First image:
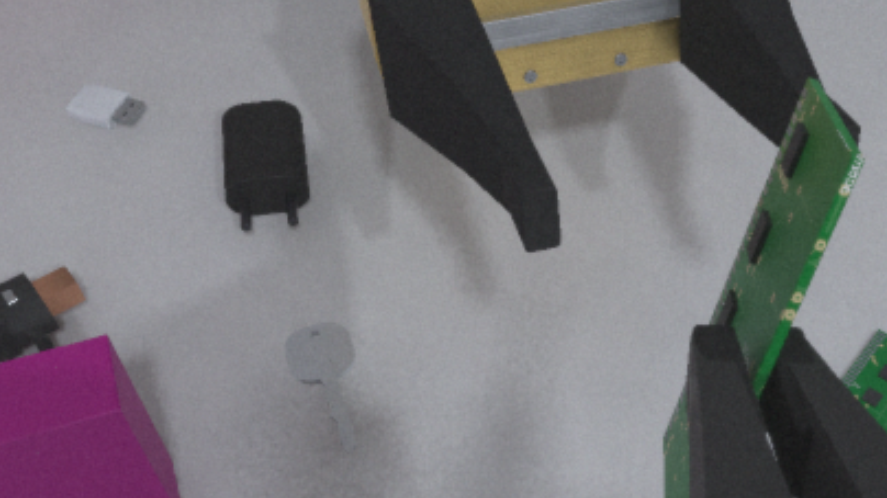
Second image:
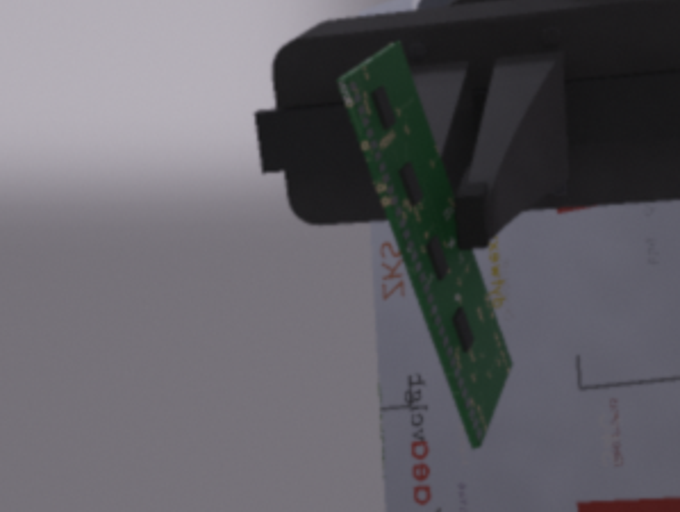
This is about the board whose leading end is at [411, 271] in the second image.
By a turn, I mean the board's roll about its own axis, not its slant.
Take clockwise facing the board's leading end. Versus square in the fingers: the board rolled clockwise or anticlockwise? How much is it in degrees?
Anticlockwise, 15°
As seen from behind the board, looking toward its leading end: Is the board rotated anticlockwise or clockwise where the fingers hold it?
Clockwise
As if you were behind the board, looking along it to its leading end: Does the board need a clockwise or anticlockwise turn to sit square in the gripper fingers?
Anticlockwise
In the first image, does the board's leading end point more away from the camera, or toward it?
Away
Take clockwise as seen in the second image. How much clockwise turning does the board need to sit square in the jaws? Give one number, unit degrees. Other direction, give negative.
+15
